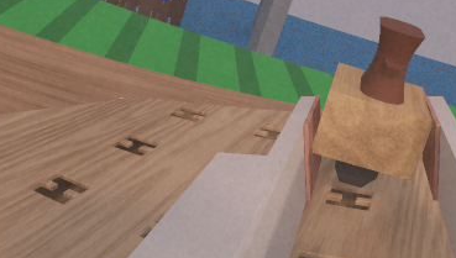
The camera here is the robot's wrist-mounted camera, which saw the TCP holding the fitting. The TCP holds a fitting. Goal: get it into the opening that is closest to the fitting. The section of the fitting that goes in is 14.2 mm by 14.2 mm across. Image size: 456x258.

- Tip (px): [350, 179]
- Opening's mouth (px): [349, 196]
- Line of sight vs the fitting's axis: 64 degrees
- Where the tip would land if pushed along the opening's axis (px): [347, 203]
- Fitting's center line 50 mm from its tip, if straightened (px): [369, 38]
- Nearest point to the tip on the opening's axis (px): [352, 174]
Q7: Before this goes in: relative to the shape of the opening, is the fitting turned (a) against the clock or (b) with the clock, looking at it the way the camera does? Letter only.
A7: a
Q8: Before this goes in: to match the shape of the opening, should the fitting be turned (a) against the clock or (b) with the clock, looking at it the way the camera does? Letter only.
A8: b
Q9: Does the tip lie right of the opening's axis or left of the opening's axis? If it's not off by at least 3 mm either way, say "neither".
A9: neither
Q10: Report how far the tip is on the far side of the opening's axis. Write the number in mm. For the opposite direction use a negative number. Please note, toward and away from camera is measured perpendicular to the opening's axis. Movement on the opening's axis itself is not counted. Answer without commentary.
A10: -5
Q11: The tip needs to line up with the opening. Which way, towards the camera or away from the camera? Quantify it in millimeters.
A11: Away, 5 mm
